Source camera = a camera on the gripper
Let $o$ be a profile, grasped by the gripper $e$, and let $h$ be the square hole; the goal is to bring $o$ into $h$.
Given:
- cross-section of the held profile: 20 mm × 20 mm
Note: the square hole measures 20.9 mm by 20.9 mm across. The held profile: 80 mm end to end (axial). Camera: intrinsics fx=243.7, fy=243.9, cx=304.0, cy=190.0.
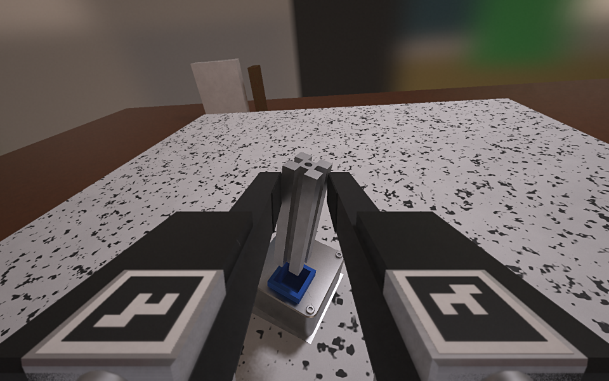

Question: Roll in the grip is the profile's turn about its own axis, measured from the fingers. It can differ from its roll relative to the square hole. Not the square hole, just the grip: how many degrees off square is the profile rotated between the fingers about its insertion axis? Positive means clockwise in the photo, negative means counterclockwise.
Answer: 28°

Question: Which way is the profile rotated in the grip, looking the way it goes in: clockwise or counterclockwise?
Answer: clockwise

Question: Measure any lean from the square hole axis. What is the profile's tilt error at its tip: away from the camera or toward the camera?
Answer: The tip is off by 2° toward the camera.

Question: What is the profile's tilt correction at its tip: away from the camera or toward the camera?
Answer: The tip needs 2° away from the camera.

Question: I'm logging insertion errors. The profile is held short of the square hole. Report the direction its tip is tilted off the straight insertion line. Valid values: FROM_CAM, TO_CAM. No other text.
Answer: TO_CAM

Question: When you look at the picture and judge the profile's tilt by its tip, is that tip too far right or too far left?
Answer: The tip is too far left.

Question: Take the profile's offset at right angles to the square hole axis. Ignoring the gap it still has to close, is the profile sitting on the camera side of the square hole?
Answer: No
